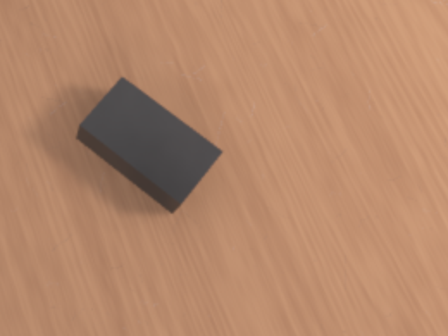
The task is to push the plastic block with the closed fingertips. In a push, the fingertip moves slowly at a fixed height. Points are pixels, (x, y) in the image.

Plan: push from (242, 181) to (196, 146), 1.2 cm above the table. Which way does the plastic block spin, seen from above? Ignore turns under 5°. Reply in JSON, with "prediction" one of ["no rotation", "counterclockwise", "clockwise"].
{"prediction": "counterclockwise"}
